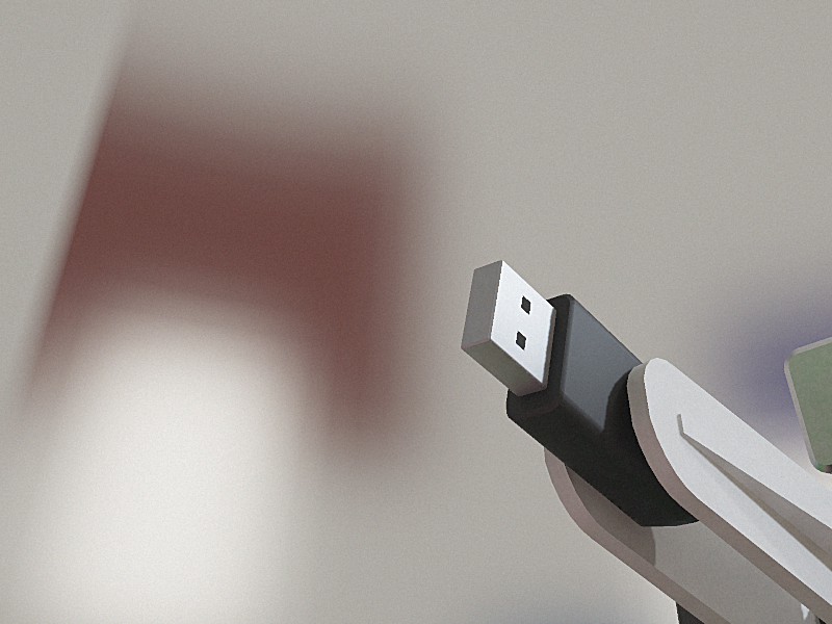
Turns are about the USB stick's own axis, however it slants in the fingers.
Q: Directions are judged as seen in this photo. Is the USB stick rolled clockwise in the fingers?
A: yes

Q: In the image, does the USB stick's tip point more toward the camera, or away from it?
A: toward

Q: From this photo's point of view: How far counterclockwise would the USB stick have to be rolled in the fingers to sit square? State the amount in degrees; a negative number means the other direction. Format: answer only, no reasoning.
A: 10

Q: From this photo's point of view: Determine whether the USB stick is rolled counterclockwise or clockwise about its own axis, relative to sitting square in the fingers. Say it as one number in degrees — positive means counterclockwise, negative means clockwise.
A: -10
